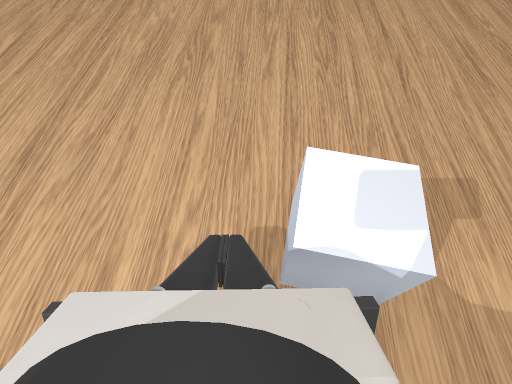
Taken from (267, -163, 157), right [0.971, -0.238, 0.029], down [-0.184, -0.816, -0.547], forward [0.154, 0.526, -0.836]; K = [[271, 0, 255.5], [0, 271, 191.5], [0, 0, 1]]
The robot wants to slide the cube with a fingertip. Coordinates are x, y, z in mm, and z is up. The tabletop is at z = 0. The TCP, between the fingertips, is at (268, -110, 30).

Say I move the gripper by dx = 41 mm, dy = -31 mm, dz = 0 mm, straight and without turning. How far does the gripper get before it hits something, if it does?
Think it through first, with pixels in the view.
Path of the gripper's tip: (225, 245) to (327, 289)
Height above the table: 30 mm to 30 mm
After 21 mm, a finger hits the cube at (288, 260).
Answer: About 21 mm

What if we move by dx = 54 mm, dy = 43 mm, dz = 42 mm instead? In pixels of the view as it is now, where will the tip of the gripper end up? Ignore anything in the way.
(316, 105)

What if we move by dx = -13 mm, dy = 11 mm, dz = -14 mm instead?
(200, 242)

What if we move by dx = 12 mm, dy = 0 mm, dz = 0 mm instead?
(249, 240)

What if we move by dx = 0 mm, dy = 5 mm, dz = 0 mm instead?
(224, 237)

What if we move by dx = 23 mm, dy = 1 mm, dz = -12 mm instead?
(269, 243)

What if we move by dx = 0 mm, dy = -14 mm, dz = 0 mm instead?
(231, 274)
